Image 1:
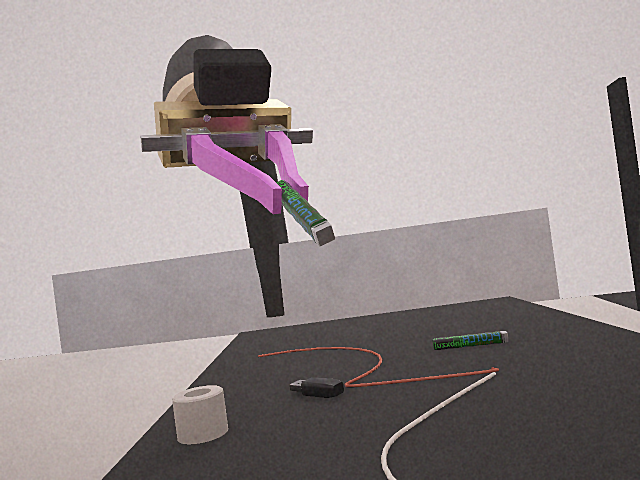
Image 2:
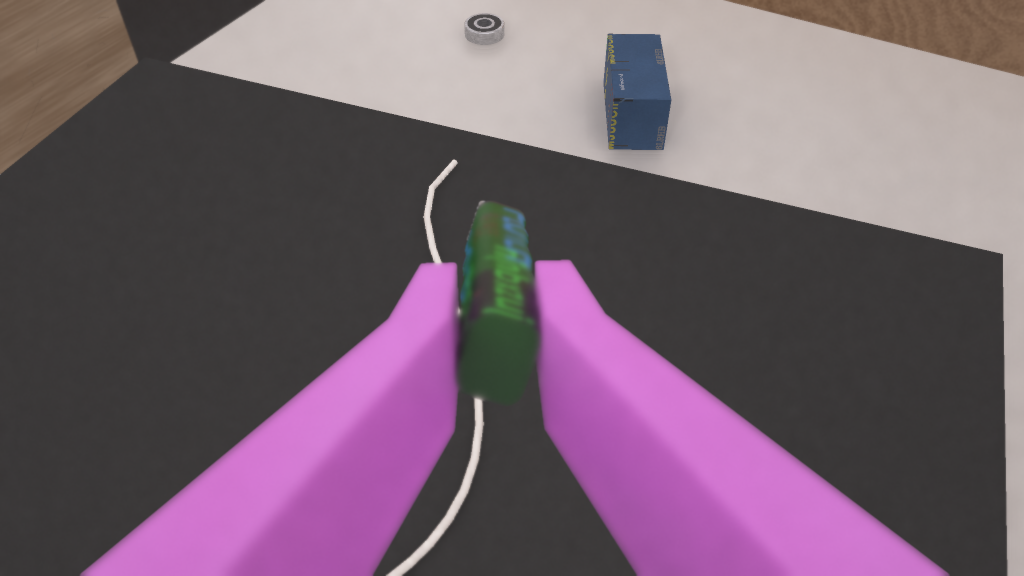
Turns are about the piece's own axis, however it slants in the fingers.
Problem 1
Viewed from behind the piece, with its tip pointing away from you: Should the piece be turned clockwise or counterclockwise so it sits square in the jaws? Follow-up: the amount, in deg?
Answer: counterclockwise, 20°
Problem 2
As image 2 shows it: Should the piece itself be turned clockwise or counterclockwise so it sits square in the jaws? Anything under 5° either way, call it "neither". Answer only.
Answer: counterclockwise
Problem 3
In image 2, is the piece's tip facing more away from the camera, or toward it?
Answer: away
